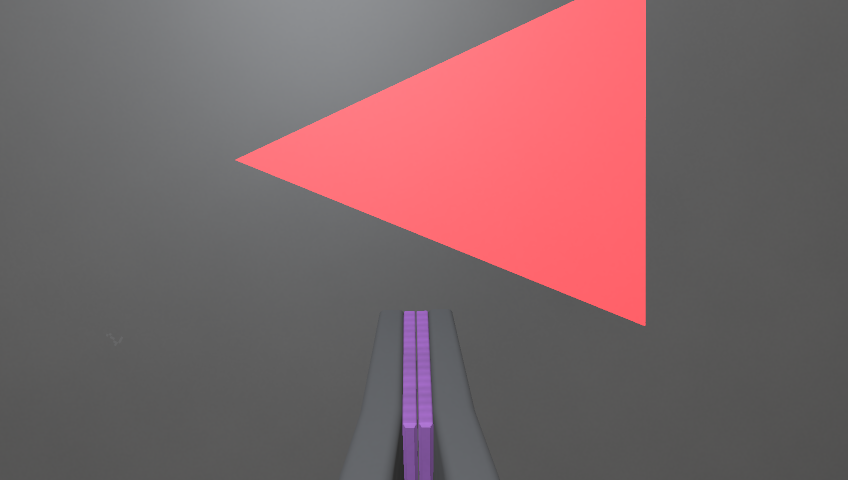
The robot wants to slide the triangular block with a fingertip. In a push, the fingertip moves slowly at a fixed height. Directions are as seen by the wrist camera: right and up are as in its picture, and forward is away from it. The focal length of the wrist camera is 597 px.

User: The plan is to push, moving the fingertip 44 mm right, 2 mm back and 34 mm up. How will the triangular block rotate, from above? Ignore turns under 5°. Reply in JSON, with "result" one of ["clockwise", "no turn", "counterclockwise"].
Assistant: {"result": "counterclockwise"}

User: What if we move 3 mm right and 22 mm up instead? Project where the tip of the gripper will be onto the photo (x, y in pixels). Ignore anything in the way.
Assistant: (433, 242)
